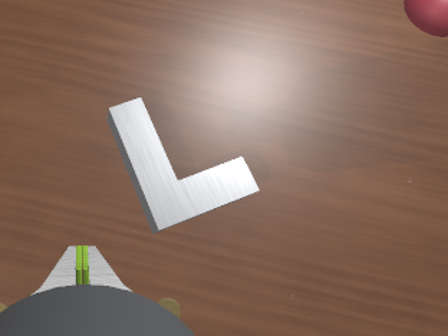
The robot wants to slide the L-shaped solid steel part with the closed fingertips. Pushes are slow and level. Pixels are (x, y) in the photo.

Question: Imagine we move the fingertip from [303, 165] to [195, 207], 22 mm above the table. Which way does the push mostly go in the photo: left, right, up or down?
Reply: left

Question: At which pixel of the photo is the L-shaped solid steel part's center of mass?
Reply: [170, 173]

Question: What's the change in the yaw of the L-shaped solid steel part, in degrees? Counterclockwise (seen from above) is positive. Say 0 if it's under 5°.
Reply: -28
